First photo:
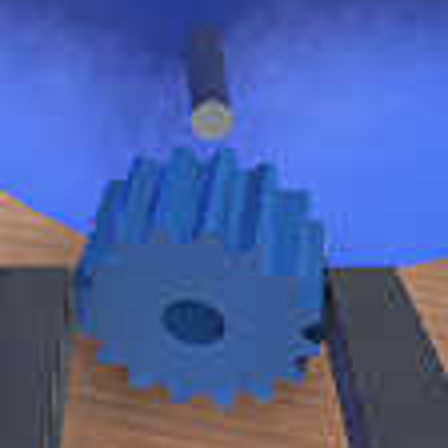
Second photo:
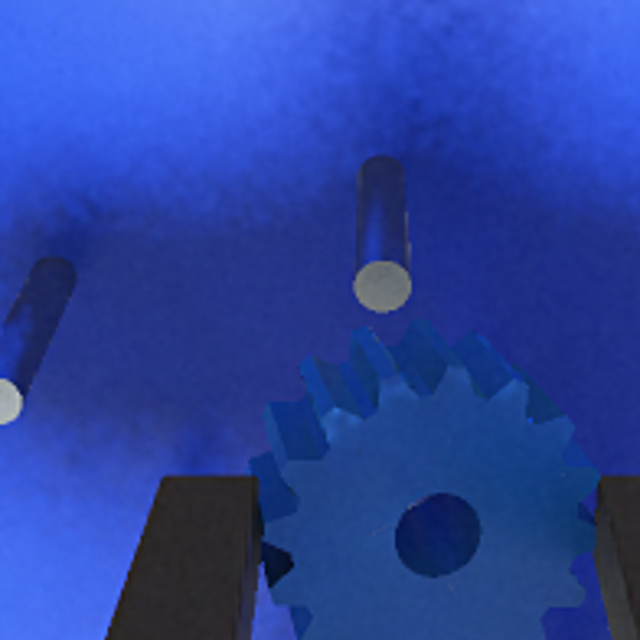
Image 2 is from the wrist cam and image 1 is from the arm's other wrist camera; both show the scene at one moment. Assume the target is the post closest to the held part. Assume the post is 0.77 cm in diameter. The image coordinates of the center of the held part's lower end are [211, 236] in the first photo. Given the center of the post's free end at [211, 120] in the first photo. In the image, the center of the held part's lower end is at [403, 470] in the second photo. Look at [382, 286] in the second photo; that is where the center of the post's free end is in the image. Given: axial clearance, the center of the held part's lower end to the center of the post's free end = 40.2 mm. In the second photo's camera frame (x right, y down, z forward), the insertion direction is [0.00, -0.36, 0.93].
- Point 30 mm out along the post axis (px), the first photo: [221, 209]
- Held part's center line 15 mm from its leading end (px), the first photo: [194, 317]
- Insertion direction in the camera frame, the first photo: [0.00, -0.36, 0.93]
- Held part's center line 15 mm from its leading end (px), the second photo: [435, 530]
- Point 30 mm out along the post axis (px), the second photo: [384, 406]
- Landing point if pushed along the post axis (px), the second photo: [397, 297]
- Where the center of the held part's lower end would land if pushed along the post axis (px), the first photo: [200, 112]
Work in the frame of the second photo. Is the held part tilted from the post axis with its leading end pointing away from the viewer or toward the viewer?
Away
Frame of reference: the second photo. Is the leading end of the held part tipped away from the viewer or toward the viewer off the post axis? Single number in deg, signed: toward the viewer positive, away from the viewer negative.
-12
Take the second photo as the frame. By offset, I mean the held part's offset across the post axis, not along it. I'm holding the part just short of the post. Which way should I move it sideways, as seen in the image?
Left.
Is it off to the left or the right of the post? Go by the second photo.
right
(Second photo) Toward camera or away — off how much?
1.8 mm away from the camera.
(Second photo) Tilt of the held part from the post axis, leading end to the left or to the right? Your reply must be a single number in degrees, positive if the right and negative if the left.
-11
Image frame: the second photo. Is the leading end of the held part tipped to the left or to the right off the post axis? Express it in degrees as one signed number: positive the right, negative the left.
-11
